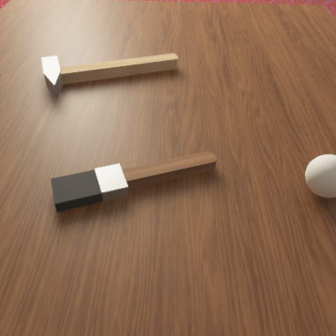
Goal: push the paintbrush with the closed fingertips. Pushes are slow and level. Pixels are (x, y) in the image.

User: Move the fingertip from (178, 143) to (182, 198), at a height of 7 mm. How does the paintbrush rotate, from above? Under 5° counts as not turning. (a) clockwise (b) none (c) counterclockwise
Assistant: a

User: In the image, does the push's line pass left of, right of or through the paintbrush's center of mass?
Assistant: Right of it

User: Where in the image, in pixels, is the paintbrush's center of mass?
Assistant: (126, 178)

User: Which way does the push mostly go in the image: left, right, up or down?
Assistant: down
